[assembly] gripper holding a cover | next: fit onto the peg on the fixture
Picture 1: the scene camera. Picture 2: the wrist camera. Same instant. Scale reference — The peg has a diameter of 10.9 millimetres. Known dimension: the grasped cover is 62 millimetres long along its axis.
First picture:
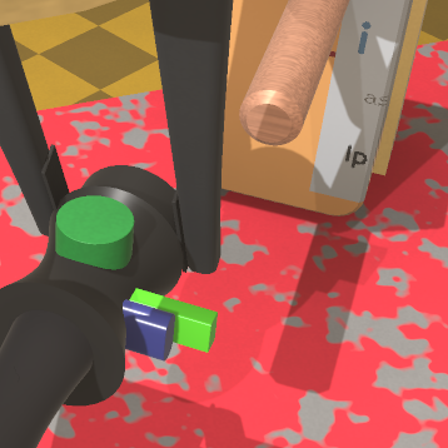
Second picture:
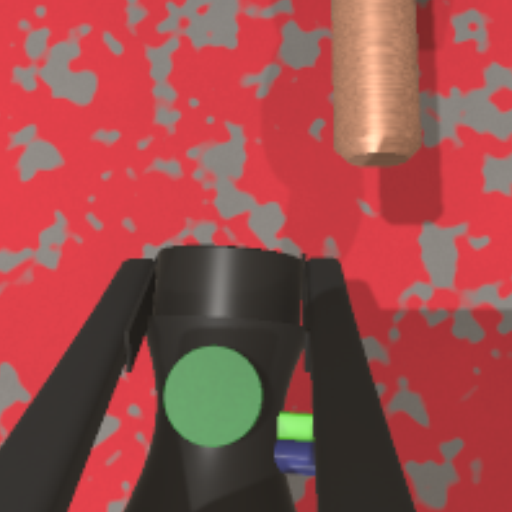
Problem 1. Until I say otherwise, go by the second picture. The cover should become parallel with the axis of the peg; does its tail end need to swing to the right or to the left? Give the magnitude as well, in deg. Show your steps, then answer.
Leading end at (231, 256)
30 mm back along its center line: (214, 477)
If it were straight, that would be at (229, 478)
The difference has a component of 15.1 px to the left
At about 7.42 px/mm, that's 15.1 / 7.42 = 2.0 mm
Its tail end leans asin(2.0 / 30) = 4° that way, so its leading end points to the right
Answer: Right, 4°

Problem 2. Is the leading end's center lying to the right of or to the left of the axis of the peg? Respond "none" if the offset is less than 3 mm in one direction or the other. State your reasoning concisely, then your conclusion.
Leading end at (231, 256), peg at (378, 160)
Gap along the axis ≈ 9.3 mm
Pushed straight on, it lands at (231, 192)
Its miss has a component of 145.8 px to the left
Scale that way ≈ 7.44 px/mm
Offset = 145.8 / 7.44 = 19.6 mm
Answer: Left

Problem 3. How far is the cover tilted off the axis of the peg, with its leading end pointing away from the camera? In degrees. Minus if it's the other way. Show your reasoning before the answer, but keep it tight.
If it were straight, the cover would be seen about 82° from end-on
It's seen about 82° from end-on
Its tail end leans 82 - 82 = 0°
Answer: 0

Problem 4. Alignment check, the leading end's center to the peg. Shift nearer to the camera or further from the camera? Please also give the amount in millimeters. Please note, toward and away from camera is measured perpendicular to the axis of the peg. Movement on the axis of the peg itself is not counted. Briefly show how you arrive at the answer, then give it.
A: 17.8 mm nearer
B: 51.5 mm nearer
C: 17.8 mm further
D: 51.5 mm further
The second picture: leading end at (231, 256), peg at (378, 160)
The first picture: leading end at (135, 214), peg at (268, 123)
Let g be the gap along the axis, d the offset away from the second picture's camera, and s the offset to the right in the second picture
s ≈ -19.6 mm
In the second picture it looks 13.0 mm out along the axis: 0.97 g + 0.25 d + 0.02 s = 13.0
In the first picture it looks 23.1 mm out along the axis: 0.56 g + 0.81 d - 0.18 s = 23.1
Solving: g = 9.2 mm, d = 17.8 mm
Answer: A
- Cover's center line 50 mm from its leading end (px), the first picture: (10, 409)
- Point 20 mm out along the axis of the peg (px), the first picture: (240, 190)
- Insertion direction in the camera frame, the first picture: [0.31, -0.56, 0.77]
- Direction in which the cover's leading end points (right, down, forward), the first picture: [0.37, -0.54, 0.75]
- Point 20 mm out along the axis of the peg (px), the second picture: (383, 322)
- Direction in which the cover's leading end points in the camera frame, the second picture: [0.07, -0.97, 0.23]
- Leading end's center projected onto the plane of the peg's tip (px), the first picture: (150, 184)
